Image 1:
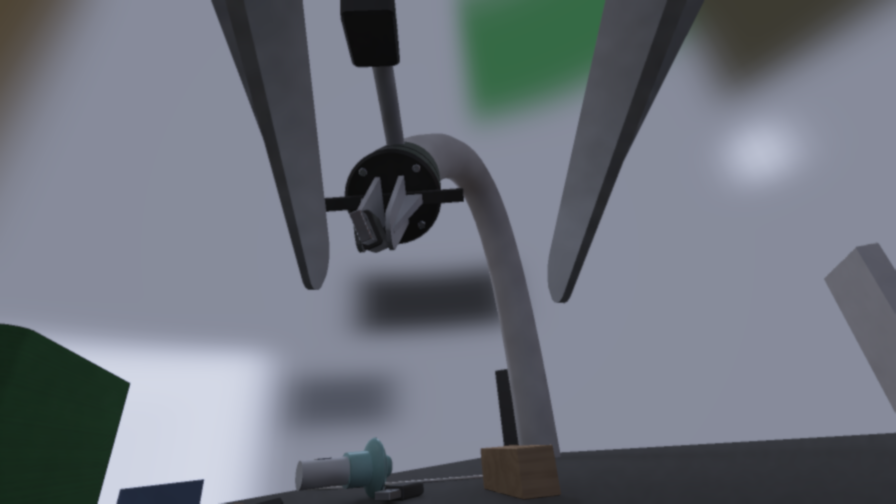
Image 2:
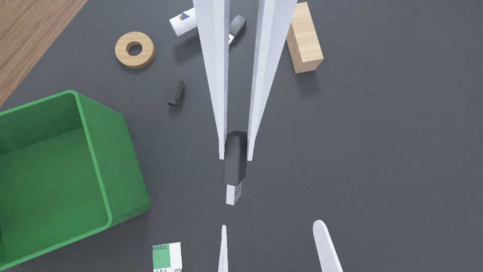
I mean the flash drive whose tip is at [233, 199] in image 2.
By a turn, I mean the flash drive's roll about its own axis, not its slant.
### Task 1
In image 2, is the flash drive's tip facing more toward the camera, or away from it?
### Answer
away
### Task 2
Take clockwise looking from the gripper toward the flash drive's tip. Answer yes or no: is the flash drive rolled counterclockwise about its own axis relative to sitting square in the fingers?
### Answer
no
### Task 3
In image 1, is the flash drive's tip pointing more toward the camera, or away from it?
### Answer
toward
